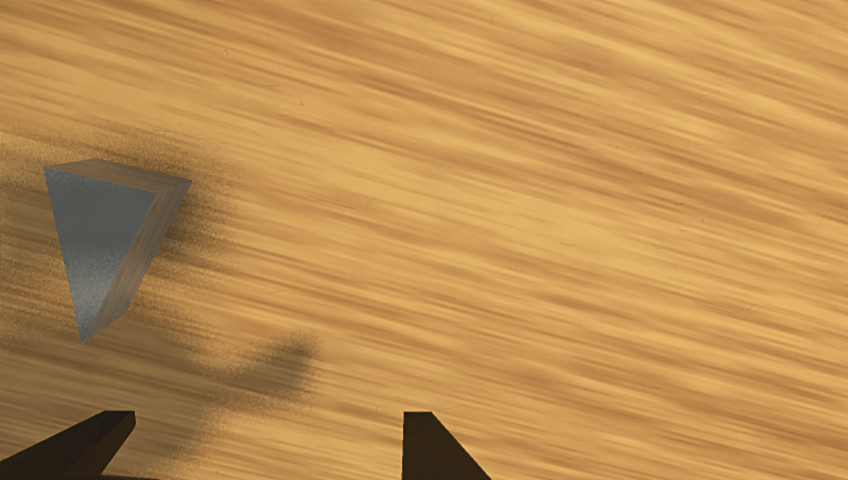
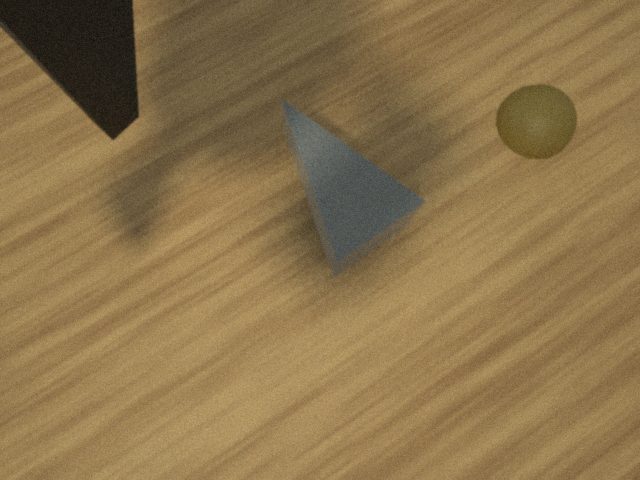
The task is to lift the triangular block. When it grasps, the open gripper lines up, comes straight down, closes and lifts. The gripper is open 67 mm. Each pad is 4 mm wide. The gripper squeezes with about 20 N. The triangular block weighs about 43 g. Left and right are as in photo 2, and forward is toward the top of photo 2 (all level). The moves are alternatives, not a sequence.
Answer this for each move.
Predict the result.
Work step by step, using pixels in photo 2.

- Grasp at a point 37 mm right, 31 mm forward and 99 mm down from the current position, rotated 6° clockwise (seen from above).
Open fingertips: [186, 287] and [311, 182]
Their height above the table: 16 mm
Way in: a finger hits the triangular block at [324, 159].
Answer: A finger hits the triangular block on the way in.

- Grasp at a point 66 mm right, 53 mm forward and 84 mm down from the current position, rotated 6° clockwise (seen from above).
Open fingertips: [255, 222] and [382, 116]
Their height above the table: 30 mm
Way in: clear.
The fingers overlap it by 5 mm from their tips.
Width at the pads: 20 mm
Once gripped, the pads press on it about 15° from head-on.
Weight: about 43 g
Center of mass: [344, 199], 13 mm horizontally from the middle of where it's gripped
The pads can hold that.
Answer: It's held firmly, and lifts cleanly.

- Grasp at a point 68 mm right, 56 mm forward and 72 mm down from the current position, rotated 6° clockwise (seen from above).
Open fingertips: [255, 205] and [390, 94]
Their height above the table: 43 mm
Way in: clear.
Between the pads: nothing. They close 8 mm short of it.
Answer: The fingers miss it, and close on air.

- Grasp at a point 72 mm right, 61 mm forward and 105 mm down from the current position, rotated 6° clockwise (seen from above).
Open fingertips: [275, 218] and [388, 124]
Their height above the table: 9 mm
Way in: clear.
The fingers overlap it by 26 mm from their tips.
Width at the pads: 19 mm
Once gripped, the pads press on it about 15° from head-on.
Weight: about 43 g
Center of mass: [344, 199], 15 mm horizontally from the middle of where it's gripped
The pads can hold that.
Answer: It's held firmly, and lifts cleanly.

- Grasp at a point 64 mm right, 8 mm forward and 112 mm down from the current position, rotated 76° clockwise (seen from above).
Open fingertips: [248, 255] and [386, 327]
Their height above the table: 2 mm
Way in: clear.
Between the pads: nothing. They close 7 mm to the side of it.
Answer: The fingers miss it, and close on air.

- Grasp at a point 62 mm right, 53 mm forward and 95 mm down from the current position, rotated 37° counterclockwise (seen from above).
Open fingertips: [303, 256] and [317, 105]
Their height above the table: 19 mm
Way in: clear.
The fingers overlap it by 15 mm from their tips.
Width at the pads: 32 mm
Once gripped, the pads press on it about 15° from head-on.
Weight: about 43 g
Center of mass: [344, 199], 18 mm horizontally from the middle of where it's gripped
The pads can hold that.
Answer: It's held firmly, and lifts cleanly.

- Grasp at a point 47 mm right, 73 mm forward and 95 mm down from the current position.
Open fingertips: [221, 190] and [328, 83]
Their height above the table: 19 mm
Way in: clear.
The fingers overlap it by 16 mm from their tips.
Width at the pads: 4 mm
Once gripped, the pads press on it about 15° from head-on.
Weight: about 43 g
Center of mass: [344, 199], 41 mm horizontally from the middle of where it's gripped
The pads can hold that.
Answer: It's held firmly, and lifts cleanly.

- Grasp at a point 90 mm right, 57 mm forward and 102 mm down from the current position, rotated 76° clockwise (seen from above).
Open fingertips: [307, 144] and [446, 211]
Their height above the table: 12 mm
Way in: a finger hits the triangular block at [297, 110].
Answer: A finger hits the triangular block on the way in.
